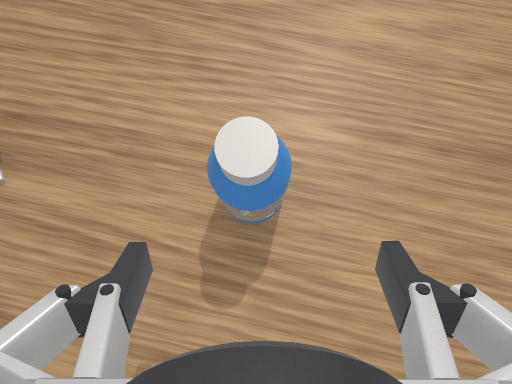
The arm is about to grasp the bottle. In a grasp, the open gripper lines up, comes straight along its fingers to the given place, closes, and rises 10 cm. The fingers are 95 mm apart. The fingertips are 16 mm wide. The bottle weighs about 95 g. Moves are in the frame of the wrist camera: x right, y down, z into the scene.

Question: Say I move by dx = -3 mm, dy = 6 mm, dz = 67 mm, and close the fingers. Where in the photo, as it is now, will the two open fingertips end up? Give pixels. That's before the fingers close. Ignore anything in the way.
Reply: [177, 247] and [334, 246]

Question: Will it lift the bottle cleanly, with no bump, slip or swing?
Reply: No.
